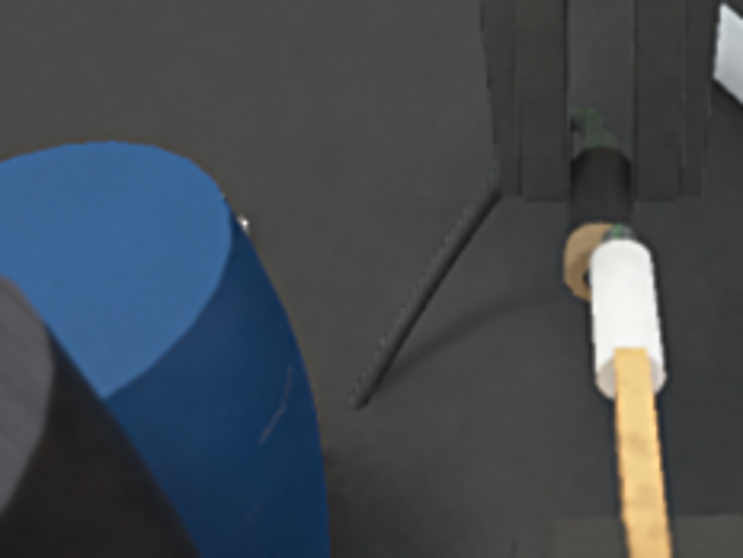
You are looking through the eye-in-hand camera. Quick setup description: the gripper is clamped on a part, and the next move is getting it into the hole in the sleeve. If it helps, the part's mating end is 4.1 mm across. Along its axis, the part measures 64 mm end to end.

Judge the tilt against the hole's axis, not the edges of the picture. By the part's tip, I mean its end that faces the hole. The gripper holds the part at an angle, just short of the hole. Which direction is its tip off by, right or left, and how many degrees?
Left, 3 degrees
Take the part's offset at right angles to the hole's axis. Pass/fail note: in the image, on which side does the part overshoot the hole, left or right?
Right
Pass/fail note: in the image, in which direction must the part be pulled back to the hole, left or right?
Left
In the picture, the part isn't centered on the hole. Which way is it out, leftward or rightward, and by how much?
Rightward, 2.3 mm
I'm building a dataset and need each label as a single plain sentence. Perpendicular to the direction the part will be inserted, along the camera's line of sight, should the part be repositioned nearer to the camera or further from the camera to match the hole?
It should be repositioned further from the camera.
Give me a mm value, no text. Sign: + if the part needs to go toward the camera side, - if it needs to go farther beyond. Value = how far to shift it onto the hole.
-15.1
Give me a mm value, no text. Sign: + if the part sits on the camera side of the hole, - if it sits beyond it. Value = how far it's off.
15.1
